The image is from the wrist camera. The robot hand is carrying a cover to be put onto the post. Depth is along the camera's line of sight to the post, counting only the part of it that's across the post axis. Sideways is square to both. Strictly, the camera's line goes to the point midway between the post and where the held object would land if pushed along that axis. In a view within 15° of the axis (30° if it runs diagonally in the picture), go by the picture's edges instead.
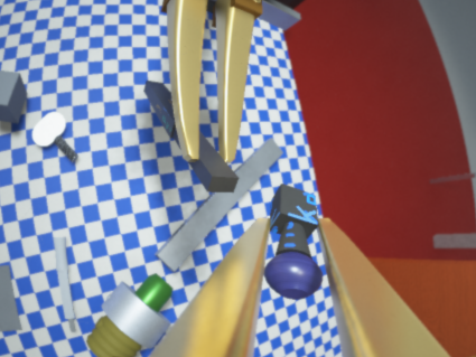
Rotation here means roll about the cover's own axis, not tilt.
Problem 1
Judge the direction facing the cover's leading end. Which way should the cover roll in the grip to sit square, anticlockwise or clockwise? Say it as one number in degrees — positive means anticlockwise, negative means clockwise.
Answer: -24
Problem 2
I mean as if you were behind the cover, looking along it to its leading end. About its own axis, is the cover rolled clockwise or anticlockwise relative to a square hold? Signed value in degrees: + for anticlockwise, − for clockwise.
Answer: -24
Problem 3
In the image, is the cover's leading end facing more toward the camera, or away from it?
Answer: Away
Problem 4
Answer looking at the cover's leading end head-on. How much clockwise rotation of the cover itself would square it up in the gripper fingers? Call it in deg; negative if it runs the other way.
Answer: 24
